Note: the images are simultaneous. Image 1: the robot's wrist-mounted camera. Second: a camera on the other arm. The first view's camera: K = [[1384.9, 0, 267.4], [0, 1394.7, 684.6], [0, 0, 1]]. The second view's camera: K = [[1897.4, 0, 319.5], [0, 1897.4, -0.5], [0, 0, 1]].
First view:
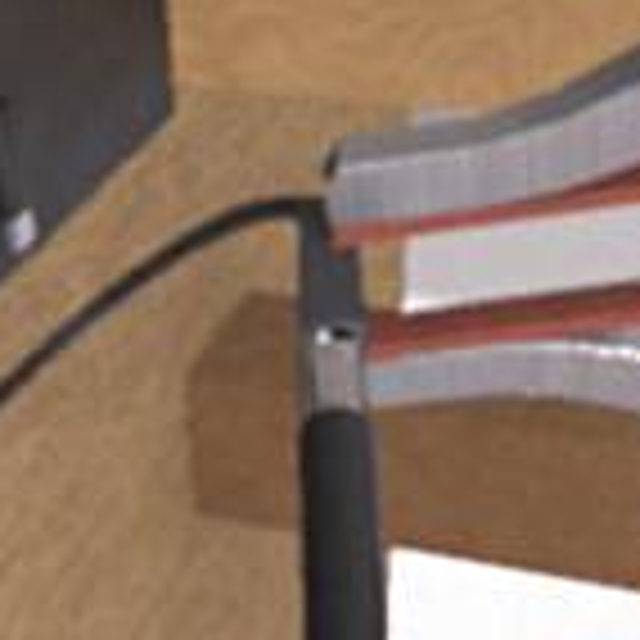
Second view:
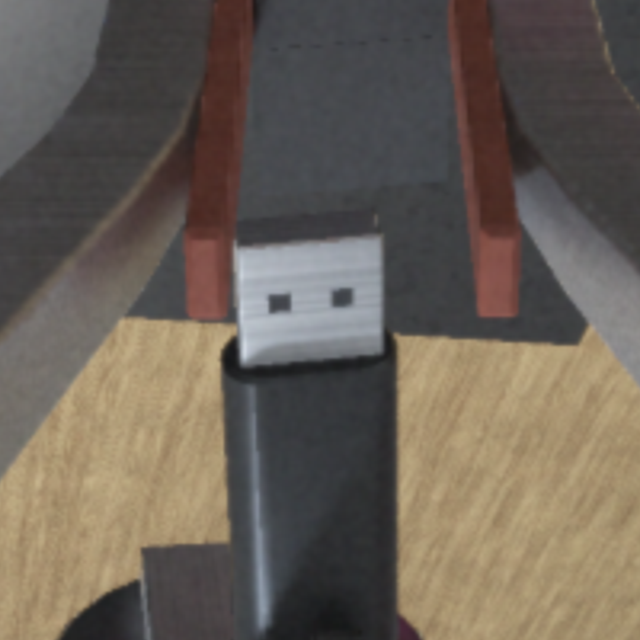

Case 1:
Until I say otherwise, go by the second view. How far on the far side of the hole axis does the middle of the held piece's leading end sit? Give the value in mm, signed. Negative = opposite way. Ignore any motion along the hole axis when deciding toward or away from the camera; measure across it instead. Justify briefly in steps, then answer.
The second view: leading end at (306, 227), hole at (349, 165)
The first view: leading end at (332, 381), hole at (331, 372)
Let g be the gap along the axis, d the offset away from the second view's camera, and s the offset to the right in the second view
s ≈ -3.6 mm
In the second view it looks 5.1 mm out along the axis: 0.86 g - 0.51 d - 0.01 s = 5.1
In the first view it looks 0.0 mm across the axis (right is positive): -1.0 d + 0.08 s = 0.0
Solving: g = 5.7 mm, d = -0.3 mm
Answer: -0.3
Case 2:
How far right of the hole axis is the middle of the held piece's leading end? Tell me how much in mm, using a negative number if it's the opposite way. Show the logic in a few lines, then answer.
Leading end at (306, 227), hole at (349, 165)
Gap along the axis ≈ 5.8 mm
Pushed straight in, it lands at (305, 167)
Its miss has a component of 44.0 px left
Scale that way ≈ 12.28 px/mm
Offset = 44.0 / 12.28 = 3.6 mm
Answer: -3.6
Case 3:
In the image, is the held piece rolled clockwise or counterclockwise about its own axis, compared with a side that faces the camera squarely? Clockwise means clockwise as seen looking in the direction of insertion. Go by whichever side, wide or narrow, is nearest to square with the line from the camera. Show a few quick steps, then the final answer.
Across its leading end, its midline runs from (234, 233) to (378, 221)
Square to the camera, that would run from (233, 229) to (378, 225)
So it's rolled about 6° clockwise
Answer: Clockwise
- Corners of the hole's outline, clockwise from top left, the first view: (310, 330), (353, 328), (351, 412), (311, 413)
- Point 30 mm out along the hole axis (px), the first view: (340, 566)
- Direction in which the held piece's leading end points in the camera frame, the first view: [0.00, -0.80, 0.60]
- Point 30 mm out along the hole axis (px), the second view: (351, 458)
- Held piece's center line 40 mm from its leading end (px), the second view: (315, 597)
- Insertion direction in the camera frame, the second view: [-0.01, -0.90, -0.43]
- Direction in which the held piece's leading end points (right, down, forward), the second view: [-0.02, -0.90, -0.43]
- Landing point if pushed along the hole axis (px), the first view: (330, 347)
